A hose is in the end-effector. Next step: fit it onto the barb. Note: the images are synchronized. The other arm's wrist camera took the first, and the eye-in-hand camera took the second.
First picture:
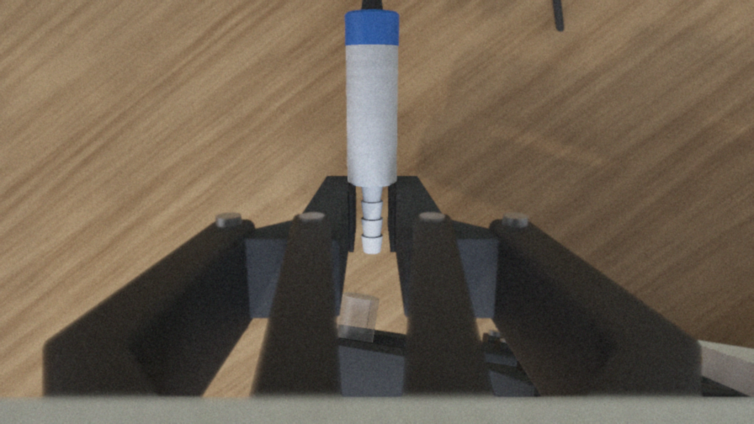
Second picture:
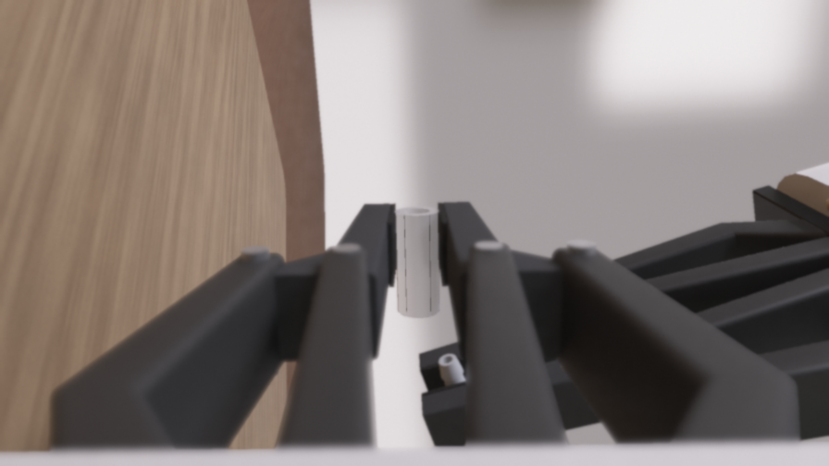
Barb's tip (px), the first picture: (372, 251)
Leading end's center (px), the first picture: (361, 295)
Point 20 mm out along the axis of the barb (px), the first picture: (372, 316)
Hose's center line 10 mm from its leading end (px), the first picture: (355, 329)
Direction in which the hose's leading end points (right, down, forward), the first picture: [0.16, -0.99, 0.04]
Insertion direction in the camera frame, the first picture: [0.00, -0.97, -0.25]
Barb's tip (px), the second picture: (447, 359)
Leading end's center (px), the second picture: (418, 310)
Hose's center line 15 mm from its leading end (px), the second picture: (417, 254)
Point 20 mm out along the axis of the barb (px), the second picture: (425, 296)
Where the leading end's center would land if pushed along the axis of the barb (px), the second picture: (434, 355)
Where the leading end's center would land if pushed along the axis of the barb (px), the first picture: (360, 247)

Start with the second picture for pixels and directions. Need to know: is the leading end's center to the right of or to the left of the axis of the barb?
Left

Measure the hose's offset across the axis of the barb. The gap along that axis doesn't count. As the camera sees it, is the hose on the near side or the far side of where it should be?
the far side

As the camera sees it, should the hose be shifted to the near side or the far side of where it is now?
the near side

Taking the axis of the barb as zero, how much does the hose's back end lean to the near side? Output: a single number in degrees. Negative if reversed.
-7

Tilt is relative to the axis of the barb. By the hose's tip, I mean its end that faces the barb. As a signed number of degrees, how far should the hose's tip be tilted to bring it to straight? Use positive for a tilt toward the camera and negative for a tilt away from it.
-7°

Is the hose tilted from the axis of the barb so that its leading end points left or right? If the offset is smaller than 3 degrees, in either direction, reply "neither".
Left

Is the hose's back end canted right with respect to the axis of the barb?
Yes
